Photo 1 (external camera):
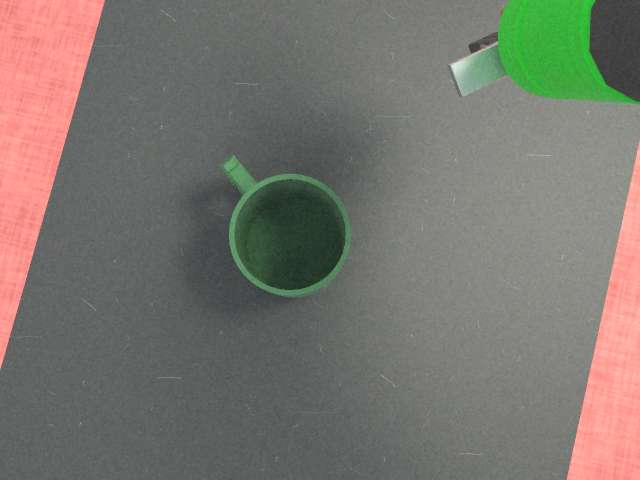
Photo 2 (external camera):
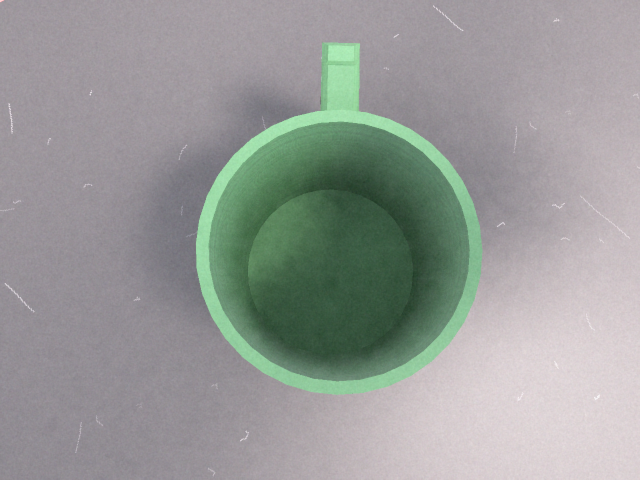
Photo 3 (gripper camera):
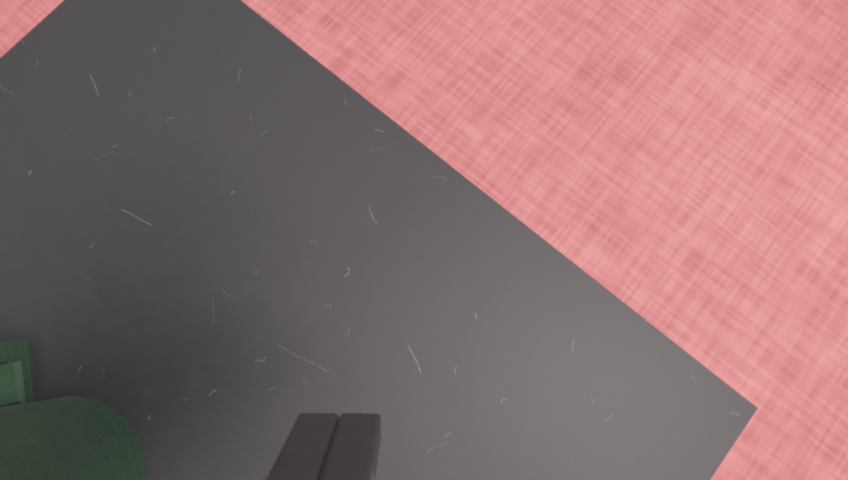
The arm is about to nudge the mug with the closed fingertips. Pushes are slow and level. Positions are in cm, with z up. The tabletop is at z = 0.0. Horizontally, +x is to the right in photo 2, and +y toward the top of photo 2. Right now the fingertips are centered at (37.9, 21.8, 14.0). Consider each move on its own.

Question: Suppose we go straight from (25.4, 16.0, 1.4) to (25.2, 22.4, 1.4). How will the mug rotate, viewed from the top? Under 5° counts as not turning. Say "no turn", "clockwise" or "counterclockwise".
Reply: counterclockwise

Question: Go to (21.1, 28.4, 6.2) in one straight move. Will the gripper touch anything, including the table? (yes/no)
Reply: yes

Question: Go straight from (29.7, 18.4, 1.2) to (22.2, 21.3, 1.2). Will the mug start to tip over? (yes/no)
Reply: no

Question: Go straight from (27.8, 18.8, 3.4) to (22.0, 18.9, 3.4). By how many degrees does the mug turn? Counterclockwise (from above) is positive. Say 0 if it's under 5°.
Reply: -35

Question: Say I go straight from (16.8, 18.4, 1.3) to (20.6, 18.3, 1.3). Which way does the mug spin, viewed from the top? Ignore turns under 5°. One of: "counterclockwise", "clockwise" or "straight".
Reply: counterclockwise
